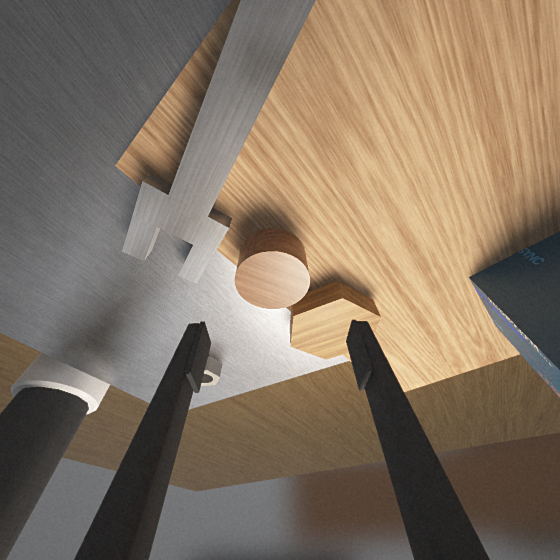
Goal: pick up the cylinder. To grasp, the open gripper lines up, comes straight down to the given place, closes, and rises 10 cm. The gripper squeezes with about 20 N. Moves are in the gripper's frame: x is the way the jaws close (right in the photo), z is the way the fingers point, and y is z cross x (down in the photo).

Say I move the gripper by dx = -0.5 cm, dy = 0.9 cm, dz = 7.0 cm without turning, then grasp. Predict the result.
It's held firmly, and lifts cleanly.
